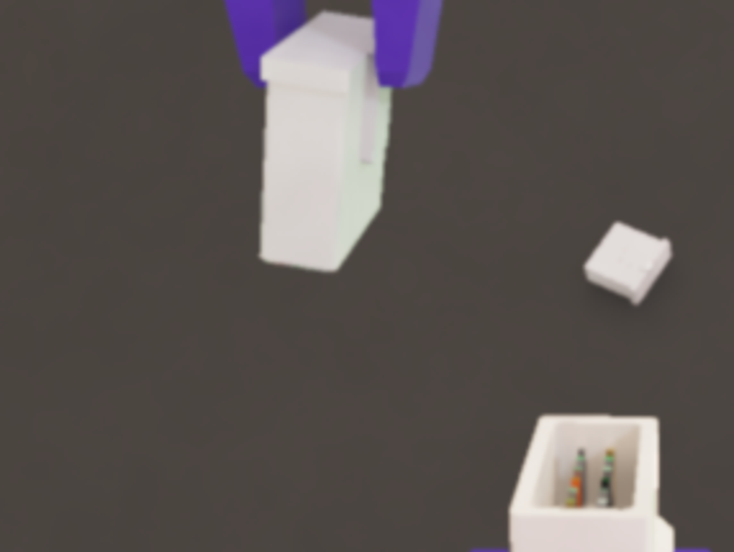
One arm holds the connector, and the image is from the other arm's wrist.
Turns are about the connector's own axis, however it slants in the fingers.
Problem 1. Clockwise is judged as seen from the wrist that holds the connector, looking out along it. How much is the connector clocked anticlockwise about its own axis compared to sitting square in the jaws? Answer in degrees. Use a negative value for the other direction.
-1

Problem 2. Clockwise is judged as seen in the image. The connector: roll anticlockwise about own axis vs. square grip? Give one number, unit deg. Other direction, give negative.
-1
